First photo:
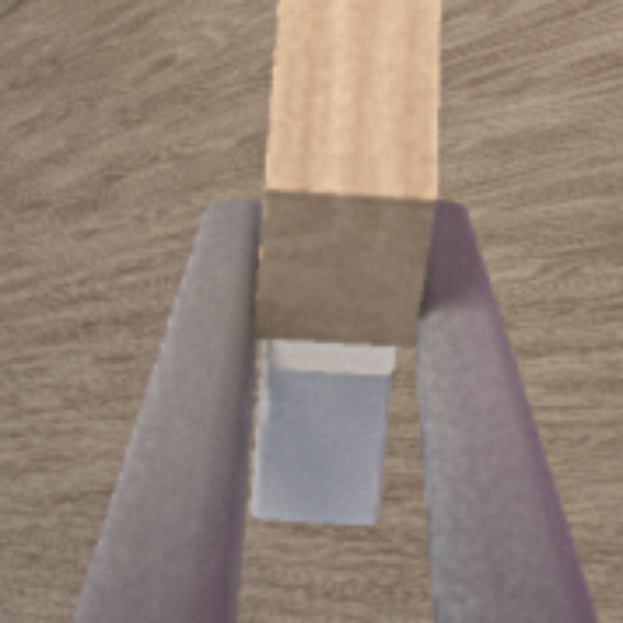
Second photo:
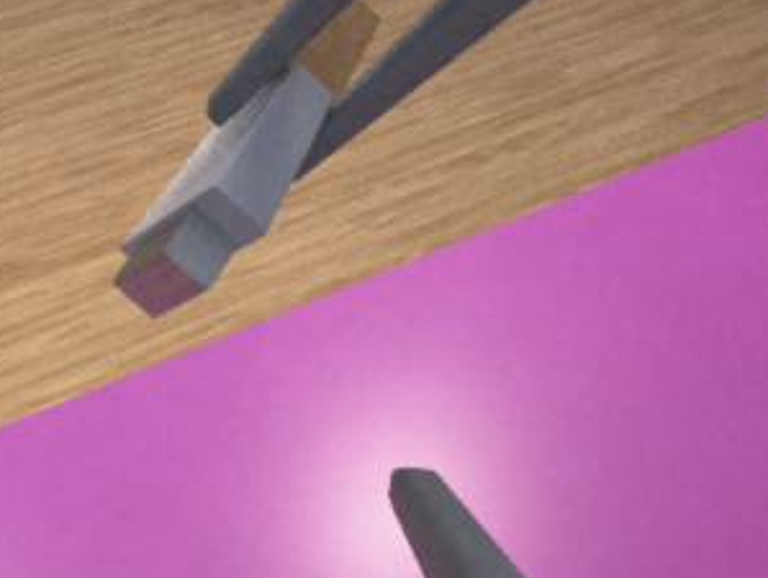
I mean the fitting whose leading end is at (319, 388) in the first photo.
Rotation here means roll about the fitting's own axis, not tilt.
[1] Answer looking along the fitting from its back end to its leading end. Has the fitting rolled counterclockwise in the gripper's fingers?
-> No
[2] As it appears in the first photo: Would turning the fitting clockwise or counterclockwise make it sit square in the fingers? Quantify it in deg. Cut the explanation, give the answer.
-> 2.8° counterclockwise
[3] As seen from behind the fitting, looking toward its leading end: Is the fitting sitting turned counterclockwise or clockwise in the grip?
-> Clockwise
